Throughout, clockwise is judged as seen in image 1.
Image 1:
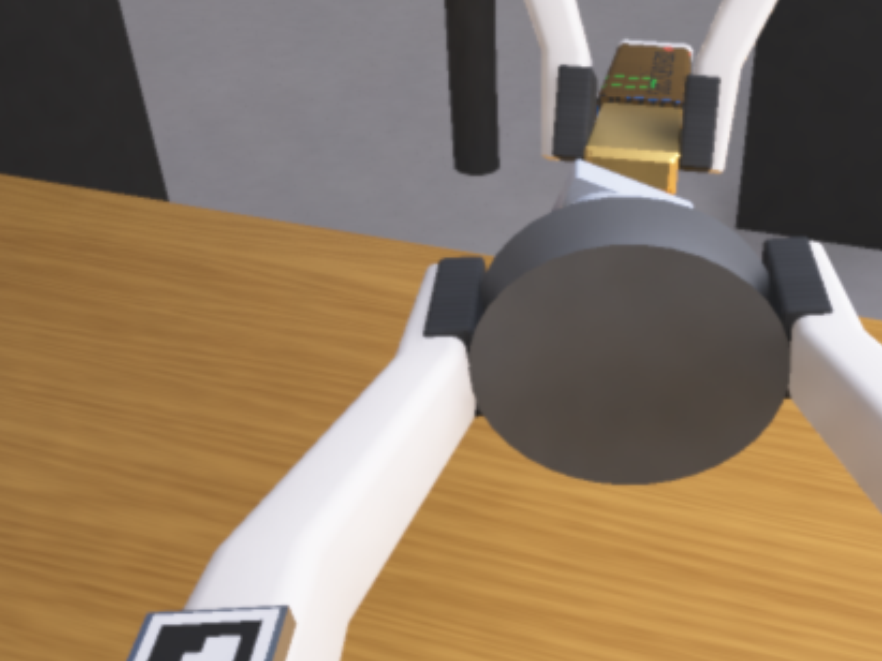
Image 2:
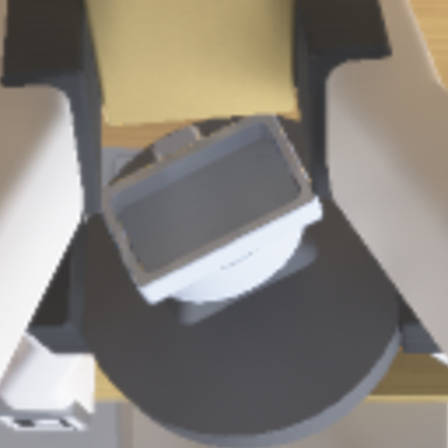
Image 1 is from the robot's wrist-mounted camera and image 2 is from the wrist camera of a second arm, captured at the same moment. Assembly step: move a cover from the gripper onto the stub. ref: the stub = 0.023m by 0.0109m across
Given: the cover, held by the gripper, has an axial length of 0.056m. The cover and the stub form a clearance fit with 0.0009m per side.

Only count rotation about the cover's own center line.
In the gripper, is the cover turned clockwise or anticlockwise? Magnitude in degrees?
27° clockwise

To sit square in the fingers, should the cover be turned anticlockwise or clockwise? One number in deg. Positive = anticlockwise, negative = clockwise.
27

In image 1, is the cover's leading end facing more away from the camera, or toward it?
away
